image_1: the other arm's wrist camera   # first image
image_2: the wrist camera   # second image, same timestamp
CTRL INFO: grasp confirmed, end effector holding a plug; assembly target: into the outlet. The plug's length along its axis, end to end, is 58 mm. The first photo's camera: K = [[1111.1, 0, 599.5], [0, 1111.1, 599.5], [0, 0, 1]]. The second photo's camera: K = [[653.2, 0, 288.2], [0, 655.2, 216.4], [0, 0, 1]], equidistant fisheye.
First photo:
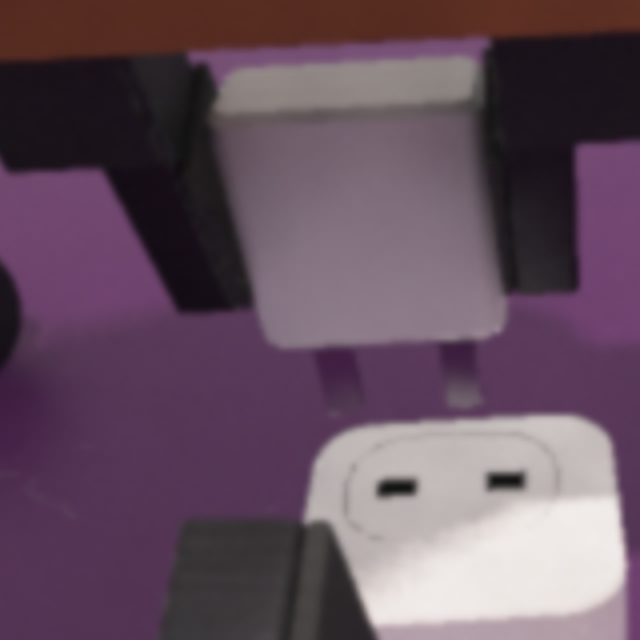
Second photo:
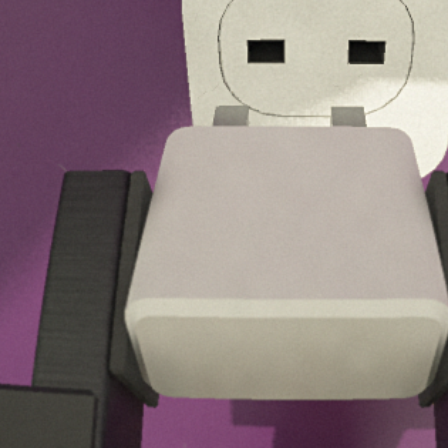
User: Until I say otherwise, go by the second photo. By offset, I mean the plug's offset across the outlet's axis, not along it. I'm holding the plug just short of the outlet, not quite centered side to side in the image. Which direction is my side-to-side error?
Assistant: Leftward.
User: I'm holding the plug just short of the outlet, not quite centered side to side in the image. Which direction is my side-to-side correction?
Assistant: Rightward.
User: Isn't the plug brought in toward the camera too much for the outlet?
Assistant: No
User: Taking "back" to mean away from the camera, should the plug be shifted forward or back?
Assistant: forward
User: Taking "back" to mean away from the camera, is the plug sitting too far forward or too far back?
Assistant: too far back
